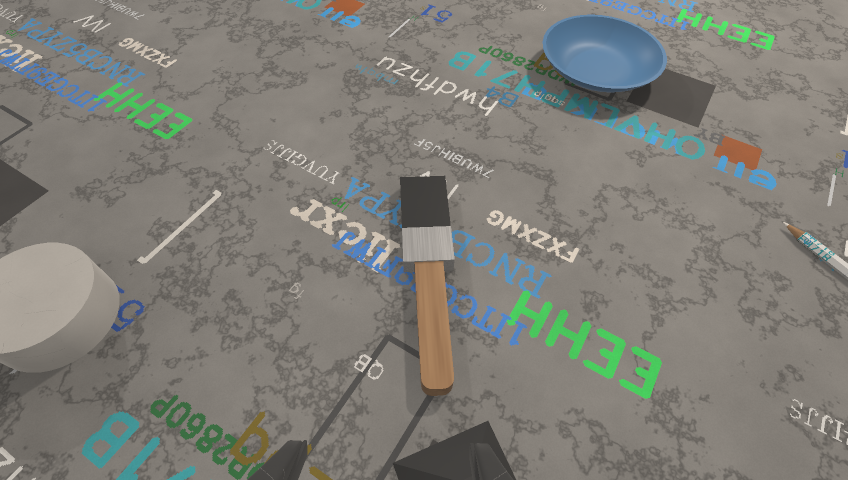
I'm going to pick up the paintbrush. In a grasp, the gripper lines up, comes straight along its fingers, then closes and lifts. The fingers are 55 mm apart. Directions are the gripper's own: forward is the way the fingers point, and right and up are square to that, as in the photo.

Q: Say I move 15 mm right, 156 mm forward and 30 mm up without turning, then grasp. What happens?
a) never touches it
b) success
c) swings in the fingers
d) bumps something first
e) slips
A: b

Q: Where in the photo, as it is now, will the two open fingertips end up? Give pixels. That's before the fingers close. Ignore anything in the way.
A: (386, 258) and (471, 260)

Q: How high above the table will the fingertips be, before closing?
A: 6 mm
